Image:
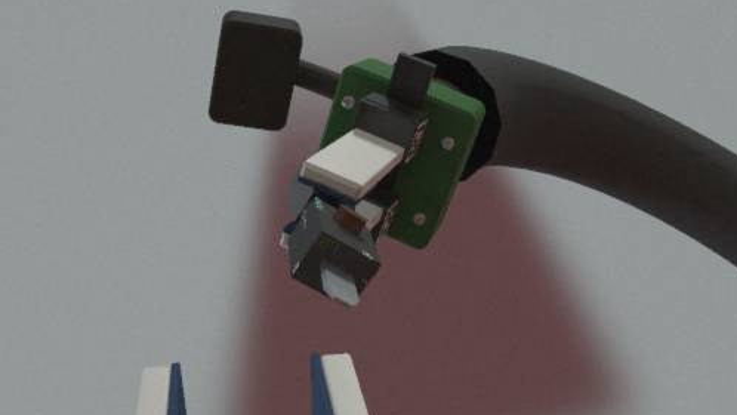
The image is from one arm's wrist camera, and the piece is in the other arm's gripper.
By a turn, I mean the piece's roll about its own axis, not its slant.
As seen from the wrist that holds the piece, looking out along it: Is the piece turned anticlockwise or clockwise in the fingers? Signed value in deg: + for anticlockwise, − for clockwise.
+17
